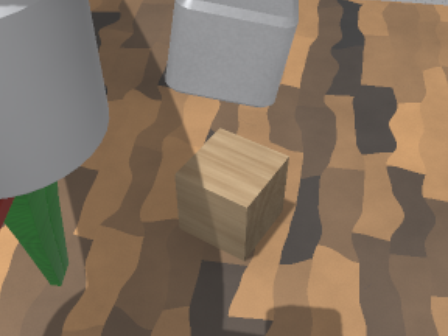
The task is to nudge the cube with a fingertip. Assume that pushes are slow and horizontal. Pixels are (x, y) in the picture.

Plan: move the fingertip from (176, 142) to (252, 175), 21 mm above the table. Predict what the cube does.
It slides, and turns clockwise by about 40° (seen from above).
